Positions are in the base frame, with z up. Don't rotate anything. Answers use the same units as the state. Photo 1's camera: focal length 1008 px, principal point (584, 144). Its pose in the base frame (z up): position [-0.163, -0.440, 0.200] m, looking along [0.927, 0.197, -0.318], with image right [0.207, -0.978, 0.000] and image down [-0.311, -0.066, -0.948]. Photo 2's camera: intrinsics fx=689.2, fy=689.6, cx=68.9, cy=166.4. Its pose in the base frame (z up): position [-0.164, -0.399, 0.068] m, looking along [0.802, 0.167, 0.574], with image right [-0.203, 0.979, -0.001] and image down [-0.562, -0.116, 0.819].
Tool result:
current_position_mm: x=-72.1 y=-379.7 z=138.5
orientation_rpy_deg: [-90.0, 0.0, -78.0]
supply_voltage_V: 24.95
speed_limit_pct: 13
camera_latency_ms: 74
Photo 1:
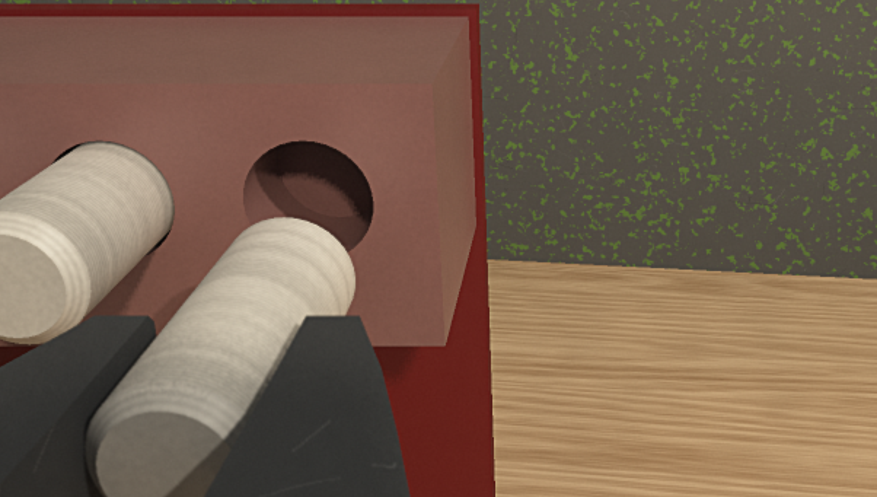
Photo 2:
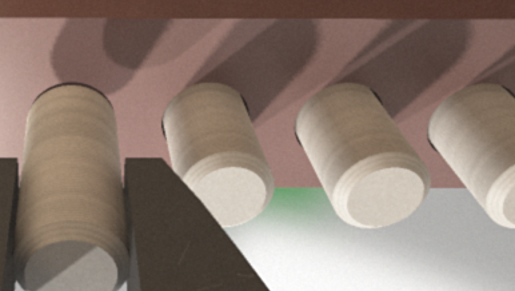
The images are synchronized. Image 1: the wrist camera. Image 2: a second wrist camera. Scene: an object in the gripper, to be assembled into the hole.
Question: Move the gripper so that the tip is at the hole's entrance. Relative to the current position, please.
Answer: x=9.7 y=2.1 z=6.2
